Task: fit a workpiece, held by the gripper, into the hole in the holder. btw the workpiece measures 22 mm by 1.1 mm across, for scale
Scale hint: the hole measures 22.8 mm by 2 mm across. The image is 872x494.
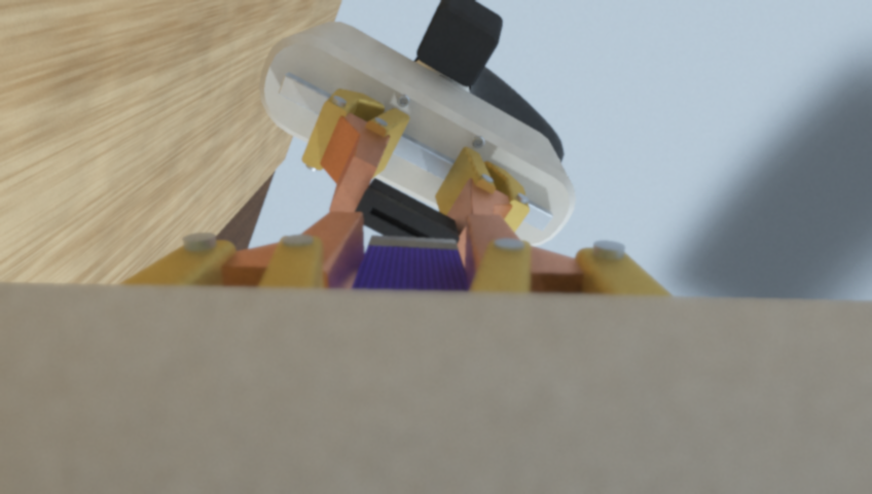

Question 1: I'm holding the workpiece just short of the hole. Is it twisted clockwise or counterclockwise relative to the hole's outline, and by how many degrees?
Counterclockwise, 25 degrees.

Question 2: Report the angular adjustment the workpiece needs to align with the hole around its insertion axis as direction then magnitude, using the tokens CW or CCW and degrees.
CW 25

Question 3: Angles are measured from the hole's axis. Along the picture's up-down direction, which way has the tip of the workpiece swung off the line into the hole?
Downward

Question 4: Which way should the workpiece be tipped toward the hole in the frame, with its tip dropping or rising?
rising

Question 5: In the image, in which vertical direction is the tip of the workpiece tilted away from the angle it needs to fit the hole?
Down

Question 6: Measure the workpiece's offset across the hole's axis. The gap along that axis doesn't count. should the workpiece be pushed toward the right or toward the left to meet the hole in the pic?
toward the left

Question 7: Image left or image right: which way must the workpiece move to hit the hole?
Image left

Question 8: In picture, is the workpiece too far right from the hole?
Yes

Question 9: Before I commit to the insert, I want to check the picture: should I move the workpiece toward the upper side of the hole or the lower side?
Move it toward the lower side in the picture.

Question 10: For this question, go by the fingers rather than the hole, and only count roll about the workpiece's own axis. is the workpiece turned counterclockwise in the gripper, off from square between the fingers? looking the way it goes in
no

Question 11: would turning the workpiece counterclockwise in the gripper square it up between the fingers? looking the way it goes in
yes

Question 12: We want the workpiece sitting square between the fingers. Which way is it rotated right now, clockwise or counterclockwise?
Right now it's rotated clockwise, by 3°.
